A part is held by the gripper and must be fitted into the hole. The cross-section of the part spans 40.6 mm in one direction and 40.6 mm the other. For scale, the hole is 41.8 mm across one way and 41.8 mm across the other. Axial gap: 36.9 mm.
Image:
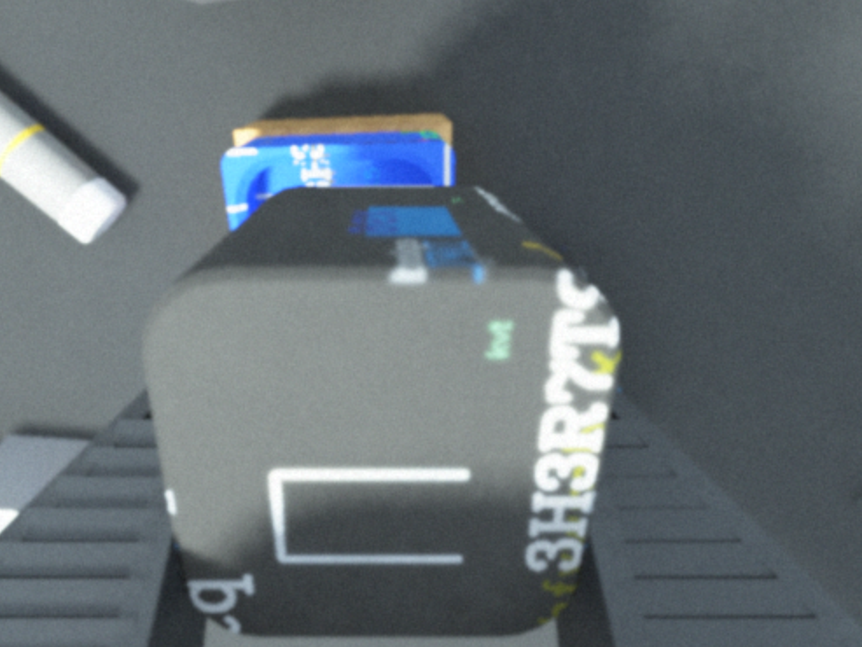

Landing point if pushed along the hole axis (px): (381, 247)
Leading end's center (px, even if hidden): (381, 309)

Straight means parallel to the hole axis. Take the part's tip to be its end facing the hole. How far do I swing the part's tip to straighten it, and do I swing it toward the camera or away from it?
2.6°, toward the camera

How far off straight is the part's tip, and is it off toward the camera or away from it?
2.6°, away from the camera

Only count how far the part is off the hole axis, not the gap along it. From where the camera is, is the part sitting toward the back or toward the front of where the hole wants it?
front
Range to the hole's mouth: 13.5 cm
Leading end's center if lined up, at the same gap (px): (331, 324)
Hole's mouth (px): (344, 258)

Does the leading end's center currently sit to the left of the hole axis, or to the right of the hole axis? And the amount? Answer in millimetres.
Right, 8.0 mm

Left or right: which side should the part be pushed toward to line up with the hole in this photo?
left
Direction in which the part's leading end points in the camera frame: [0.00, -0.40, 0.92]
